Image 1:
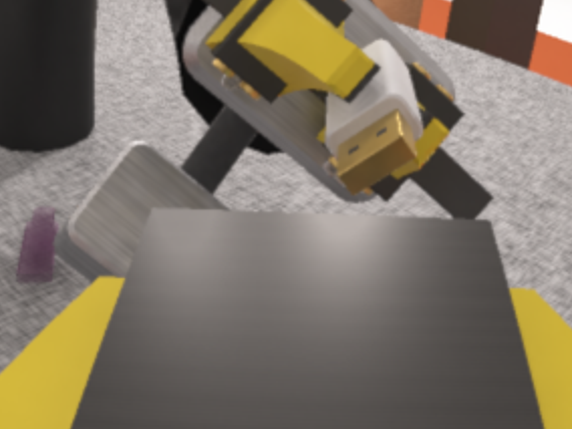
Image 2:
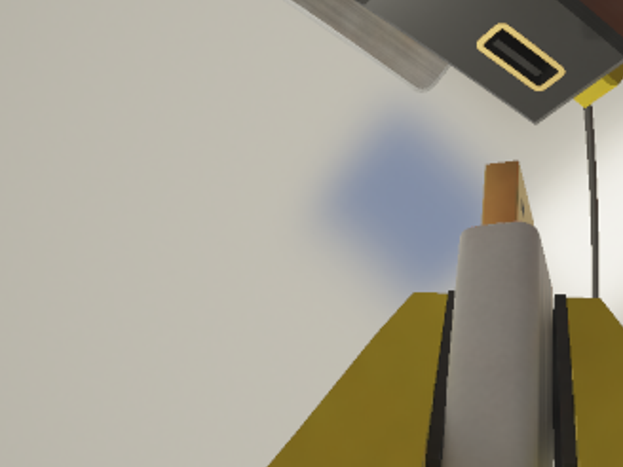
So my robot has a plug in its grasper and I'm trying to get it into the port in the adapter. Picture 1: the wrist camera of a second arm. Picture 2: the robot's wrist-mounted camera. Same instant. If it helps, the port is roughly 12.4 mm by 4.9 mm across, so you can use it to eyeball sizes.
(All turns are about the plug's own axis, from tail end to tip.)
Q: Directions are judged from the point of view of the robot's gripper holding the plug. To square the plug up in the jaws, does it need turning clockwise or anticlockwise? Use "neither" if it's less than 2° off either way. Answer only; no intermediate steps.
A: Clockwise
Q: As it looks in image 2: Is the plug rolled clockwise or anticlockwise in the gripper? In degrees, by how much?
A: Anticlockwise, 12°
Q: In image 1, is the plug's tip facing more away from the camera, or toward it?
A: Toward
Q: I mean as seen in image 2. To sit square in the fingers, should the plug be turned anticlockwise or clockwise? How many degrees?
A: Clockwise, 12°
